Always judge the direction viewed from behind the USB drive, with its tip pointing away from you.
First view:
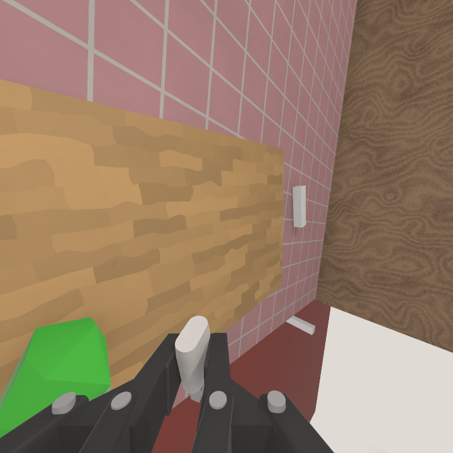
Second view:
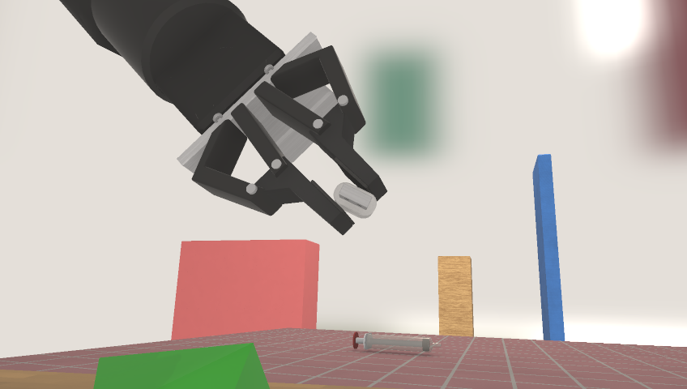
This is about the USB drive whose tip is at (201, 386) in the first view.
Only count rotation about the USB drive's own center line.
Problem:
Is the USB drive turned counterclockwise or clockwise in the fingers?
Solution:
Clockwise
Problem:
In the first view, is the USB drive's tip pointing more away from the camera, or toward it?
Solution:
Away
